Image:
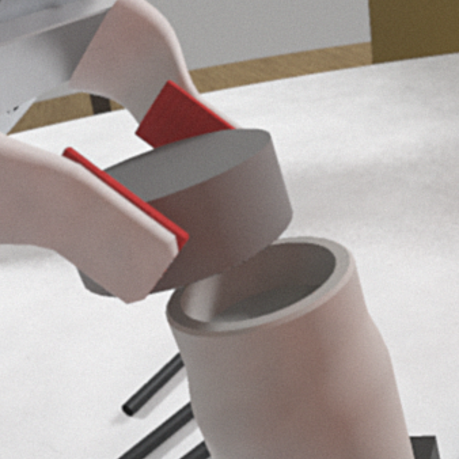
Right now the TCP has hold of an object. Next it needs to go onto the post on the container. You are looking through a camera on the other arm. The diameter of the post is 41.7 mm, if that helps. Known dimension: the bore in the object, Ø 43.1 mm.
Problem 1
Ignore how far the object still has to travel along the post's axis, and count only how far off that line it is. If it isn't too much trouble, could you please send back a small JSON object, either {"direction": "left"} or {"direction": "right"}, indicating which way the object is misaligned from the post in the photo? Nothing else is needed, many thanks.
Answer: {"direction": "left"}

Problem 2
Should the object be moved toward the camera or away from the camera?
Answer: toward the camera

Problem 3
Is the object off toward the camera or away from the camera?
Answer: away from the camera
